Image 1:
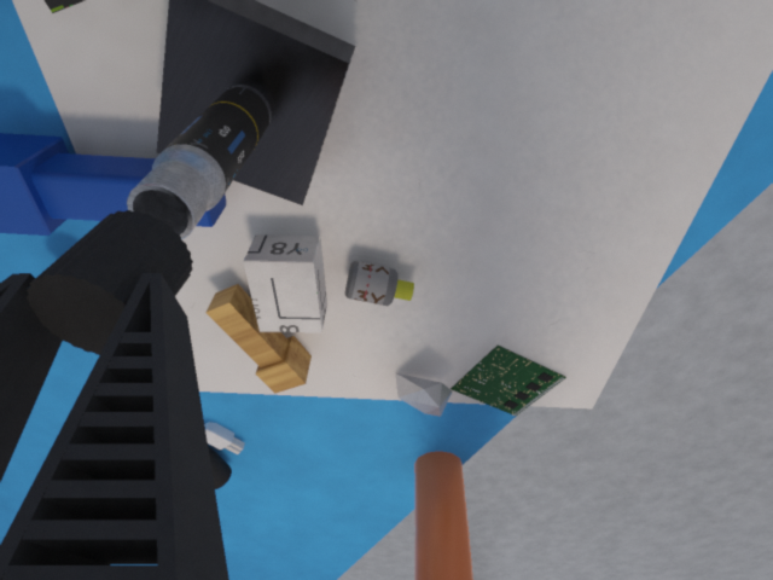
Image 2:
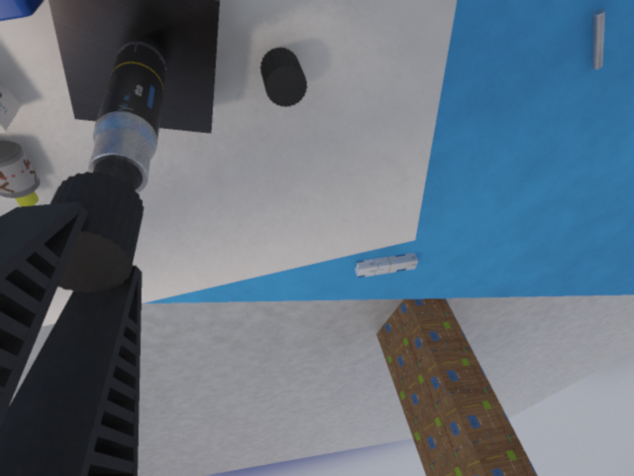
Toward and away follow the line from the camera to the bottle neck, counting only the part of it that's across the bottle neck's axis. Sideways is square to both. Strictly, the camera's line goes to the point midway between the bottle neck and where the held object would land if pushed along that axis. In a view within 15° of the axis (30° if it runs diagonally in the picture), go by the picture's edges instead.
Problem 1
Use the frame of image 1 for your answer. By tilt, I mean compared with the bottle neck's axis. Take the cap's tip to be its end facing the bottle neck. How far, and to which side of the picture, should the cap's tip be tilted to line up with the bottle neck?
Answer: 3° to the left
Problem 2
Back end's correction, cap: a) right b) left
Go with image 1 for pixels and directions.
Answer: a
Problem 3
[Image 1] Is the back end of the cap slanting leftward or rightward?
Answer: It slants leftward.
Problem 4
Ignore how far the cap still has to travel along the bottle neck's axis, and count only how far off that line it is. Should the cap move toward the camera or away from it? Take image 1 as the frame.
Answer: toward
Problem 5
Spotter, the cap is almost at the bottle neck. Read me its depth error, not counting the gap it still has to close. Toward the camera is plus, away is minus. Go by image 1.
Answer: -2.6 mm
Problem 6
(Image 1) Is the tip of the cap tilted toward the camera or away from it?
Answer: toward
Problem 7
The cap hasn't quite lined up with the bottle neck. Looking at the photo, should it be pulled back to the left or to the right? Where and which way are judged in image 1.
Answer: It should be pulled back to the left.
